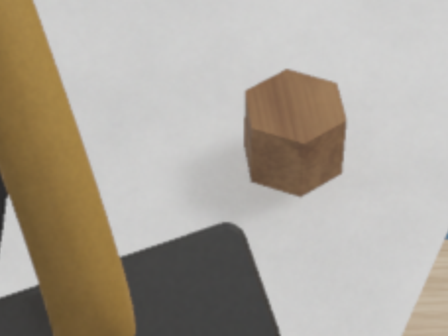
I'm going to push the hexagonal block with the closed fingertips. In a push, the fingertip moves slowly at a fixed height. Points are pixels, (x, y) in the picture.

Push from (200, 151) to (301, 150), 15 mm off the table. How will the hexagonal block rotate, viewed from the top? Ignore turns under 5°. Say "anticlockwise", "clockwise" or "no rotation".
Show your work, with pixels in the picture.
In the picture, it goes mostly right.
The center of mass is at (293, 132).
The push's line passes below the center of mass.
Pushing right, below the center of mass, turns it counterclockwise.
Answer: anticlockwise
